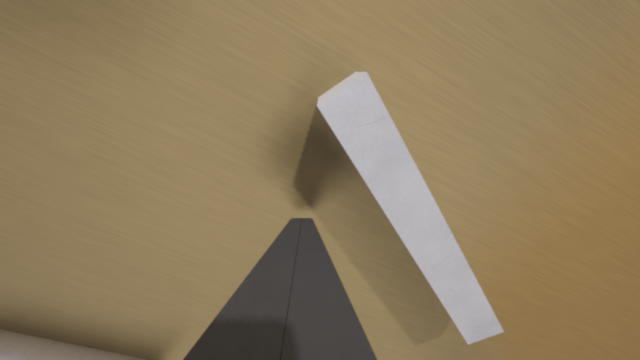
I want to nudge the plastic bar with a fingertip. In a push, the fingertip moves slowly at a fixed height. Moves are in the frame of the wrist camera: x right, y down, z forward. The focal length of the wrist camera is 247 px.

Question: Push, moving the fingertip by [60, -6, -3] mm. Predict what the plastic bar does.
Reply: It slides, and turns clockwise by about 15° (seen from above).

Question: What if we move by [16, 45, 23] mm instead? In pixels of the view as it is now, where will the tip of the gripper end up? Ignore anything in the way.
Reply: [331, 291]
